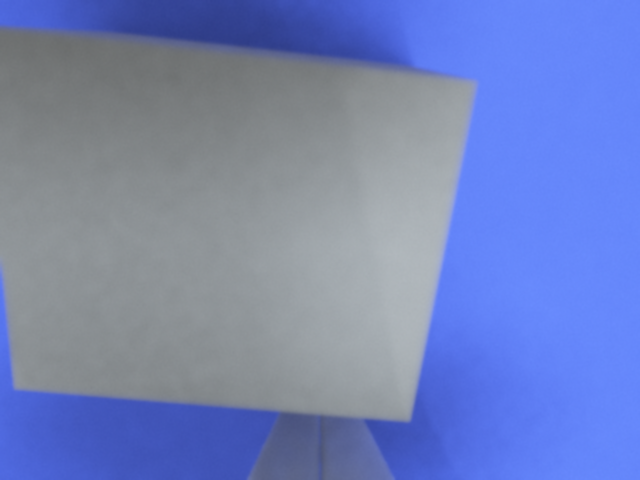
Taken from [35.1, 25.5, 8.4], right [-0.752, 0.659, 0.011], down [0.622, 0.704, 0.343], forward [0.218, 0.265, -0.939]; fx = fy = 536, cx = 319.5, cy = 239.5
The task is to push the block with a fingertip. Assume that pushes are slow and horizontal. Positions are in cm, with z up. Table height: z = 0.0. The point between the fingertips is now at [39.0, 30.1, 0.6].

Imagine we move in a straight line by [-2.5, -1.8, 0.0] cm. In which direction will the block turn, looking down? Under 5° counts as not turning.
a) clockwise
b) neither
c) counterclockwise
c
